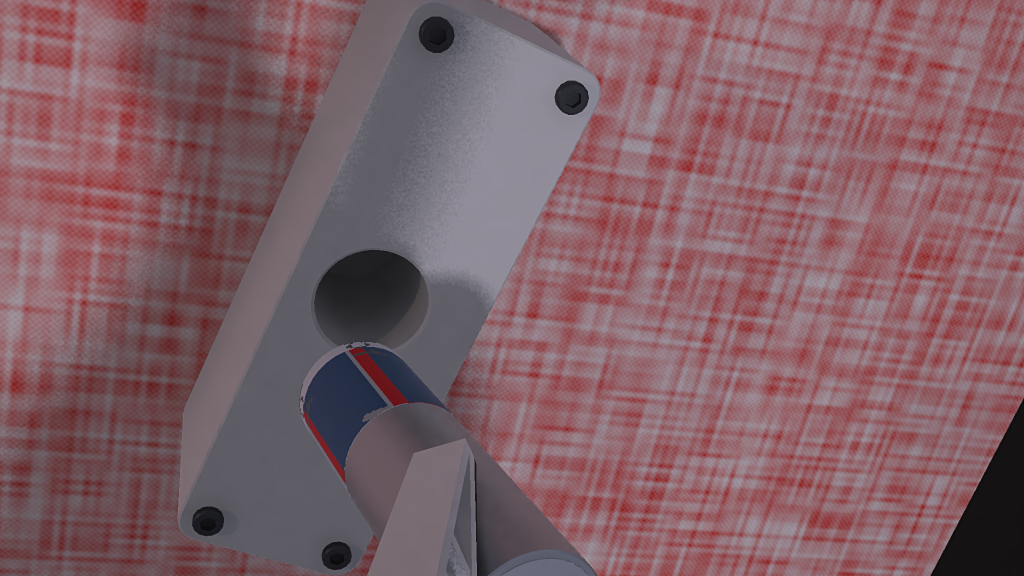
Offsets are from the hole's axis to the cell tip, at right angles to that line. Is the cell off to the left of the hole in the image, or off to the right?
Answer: It's off to the left.
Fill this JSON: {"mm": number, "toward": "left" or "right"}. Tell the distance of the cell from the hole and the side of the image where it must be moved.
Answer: {"mm": 6.5, "toward": "right"}
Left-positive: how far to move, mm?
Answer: -6.5 mm
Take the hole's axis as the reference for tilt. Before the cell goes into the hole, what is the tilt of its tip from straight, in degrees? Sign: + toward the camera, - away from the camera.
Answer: -2°
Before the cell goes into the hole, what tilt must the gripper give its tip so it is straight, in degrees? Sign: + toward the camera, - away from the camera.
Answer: +2°
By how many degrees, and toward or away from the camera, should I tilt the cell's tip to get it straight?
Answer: 2 degrees, toward the camera.
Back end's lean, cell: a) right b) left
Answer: a
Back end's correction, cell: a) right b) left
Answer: b
